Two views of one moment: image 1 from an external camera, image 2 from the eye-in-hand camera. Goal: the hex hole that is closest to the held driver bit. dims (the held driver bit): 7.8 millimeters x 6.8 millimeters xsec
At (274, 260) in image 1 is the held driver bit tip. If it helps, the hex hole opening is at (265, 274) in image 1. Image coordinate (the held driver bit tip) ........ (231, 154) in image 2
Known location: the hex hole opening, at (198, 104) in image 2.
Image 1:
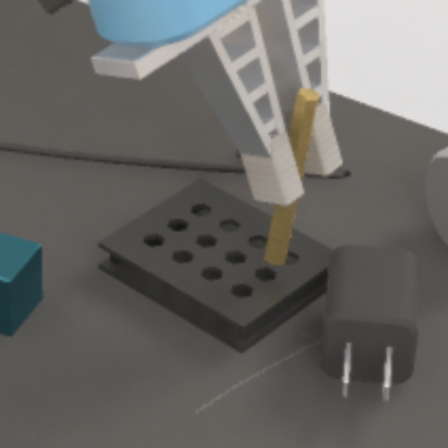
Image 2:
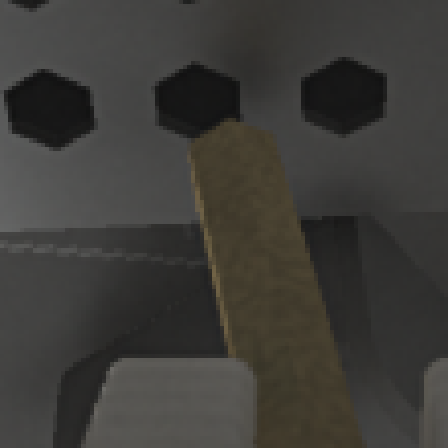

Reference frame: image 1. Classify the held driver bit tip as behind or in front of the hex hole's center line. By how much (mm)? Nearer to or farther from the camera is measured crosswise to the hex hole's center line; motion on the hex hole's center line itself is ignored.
1.2 mm behind
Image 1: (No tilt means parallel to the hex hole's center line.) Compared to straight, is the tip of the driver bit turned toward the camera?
Yes
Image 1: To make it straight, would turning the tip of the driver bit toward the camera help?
No
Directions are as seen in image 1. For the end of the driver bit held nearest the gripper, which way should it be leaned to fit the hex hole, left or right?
left
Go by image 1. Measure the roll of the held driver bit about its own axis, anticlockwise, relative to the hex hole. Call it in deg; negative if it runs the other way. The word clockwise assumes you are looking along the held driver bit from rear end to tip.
0
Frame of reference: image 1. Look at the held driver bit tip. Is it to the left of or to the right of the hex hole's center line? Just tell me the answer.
right
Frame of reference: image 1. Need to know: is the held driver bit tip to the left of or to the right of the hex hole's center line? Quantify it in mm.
2.7 mm right
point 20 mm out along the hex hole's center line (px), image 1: (268, 226)
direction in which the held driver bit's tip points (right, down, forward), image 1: [-0.15, 0.85, 0.51]
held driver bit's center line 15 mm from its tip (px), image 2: (263, 281)
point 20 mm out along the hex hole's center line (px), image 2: (197, 262)
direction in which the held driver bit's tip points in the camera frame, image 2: [-0.21, -0.70, 0.68]
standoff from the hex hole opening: 5.2 mm
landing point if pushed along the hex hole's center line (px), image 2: (230, 117)
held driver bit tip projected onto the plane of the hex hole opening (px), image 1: (273, 272)
